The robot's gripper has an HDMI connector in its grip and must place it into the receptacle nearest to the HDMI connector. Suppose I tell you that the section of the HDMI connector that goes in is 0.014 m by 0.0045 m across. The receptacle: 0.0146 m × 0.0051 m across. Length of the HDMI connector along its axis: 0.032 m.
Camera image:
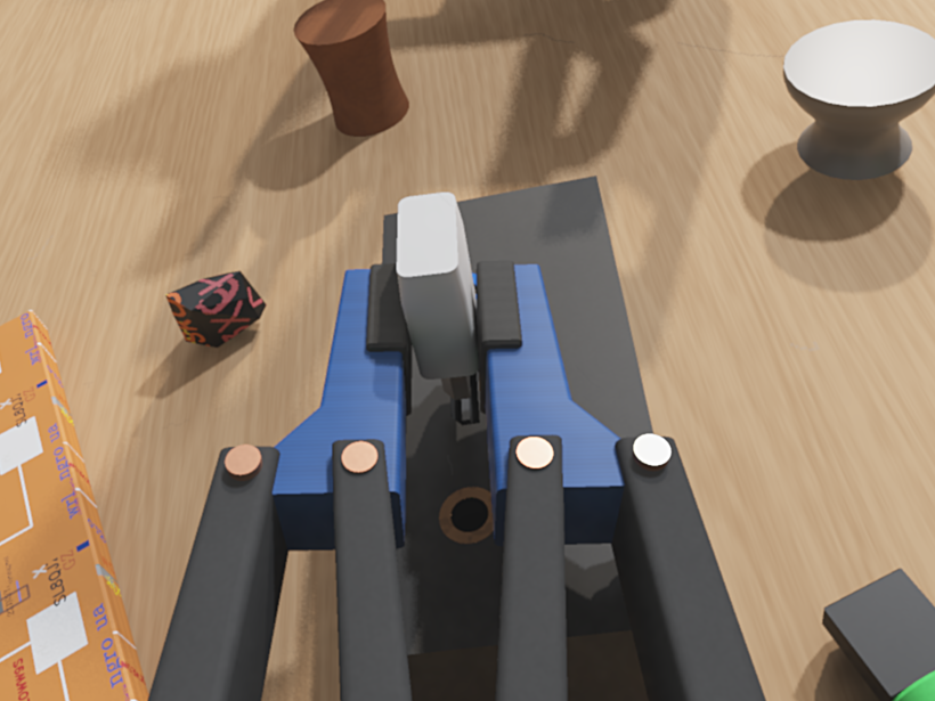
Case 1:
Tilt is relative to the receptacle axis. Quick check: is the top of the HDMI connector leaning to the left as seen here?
No.
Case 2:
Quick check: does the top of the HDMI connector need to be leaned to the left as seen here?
Yes.
